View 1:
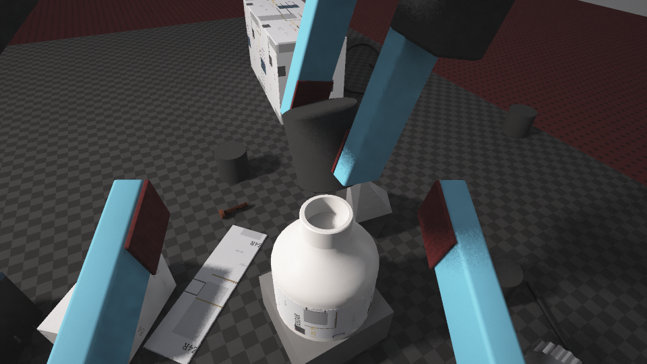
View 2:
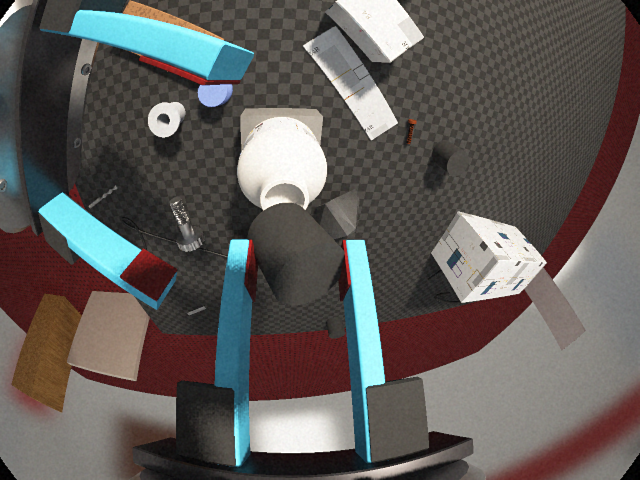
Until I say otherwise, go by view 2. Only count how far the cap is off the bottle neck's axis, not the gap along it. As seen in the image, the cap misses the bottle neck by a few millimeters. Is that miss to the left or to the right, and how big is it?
To the left, 3 mm

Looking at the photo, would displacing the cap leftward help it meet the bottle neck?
No

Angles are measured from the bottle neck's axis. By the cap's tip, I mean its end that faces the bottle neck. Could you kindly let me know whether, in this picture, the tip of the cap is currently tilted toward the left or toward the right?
The tip is tilted toward the left.

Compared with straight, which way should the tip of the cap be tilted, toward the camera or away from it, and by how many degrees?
Toward the camera, 2°
